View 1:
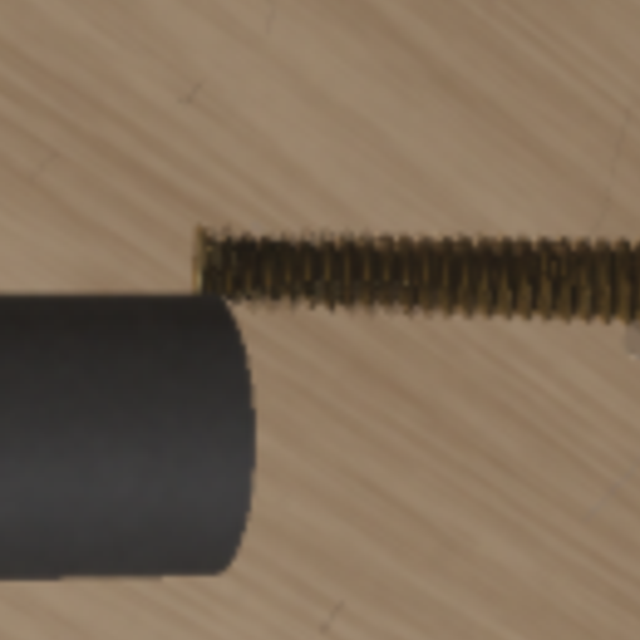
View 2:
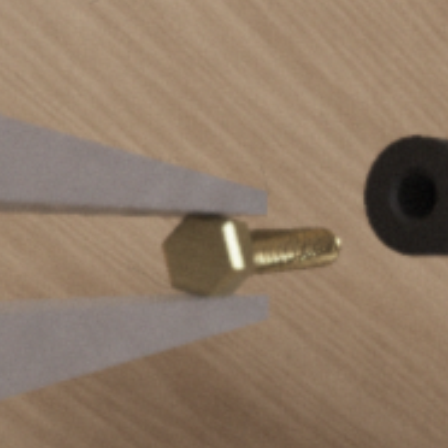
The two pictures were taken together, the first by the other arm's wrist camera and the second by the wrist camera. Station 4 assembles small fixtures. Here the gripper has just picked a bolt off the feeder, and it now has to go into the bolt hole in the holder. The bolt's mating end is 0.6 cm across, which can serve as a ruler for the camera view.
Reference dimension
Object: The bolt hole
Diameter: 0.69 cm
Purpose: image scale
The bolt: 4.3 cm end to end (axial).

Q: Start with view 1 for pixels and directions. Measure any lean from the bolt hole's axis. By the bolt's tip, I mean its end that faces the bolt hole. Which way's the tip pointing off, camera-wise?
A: Away from the camera.
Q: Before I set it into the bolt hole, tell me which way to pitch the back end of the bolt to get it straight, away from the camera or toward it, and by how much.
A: Away from the camera by 17°
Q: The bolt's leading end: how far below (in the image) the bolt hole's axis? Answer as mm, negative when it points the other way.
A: -11
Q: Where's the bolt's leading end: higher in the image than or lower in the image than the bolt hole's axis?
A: higher
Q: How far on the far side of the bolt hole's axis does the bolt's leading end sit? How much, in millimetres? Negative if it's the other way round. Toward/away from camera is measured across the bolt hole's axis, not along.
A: 12
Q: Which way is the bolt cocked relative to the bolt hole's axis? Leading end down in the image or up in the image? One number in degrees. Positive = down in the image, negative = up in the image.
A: -3
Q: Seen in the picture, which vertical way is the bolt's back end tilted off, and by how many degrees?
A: Down, 3°
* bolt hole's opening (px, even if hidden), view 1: (209, 434)
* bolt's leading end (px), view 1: (193, 267)
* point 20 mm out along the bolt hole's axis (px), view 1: (514, 429)
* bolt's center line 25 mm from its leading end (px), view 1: (579, 280)
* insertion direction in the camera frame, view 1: [-0.99, 0.01, -0.16]
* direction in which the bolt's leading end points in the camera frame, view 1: [-0.99, -0.04, 0.13]
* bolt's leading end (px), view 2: (322, 247)
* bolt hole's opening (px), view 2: (413, 195)
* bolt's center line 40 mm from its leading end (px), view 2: (211, 255)
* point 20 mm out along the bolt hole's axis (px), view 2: (332, 190)
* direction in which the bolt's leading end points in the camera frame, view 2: [0.36, -0.01, 0.93]
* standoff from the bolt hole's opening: 3 mm
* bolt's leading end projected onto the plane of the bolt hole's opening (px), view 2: (333, 247)
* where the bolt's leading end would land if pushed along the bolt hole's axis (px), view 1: (152, 267)
